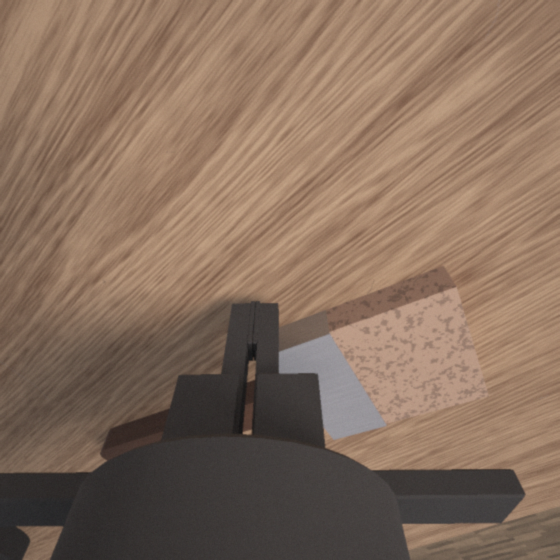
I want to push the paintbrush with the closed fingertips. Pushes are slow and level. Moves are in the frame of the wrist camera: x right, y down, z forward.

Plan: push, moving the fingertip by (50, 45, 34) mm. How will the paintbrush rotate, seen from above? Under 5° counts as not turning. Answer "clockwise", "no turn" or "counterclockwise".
clockwise
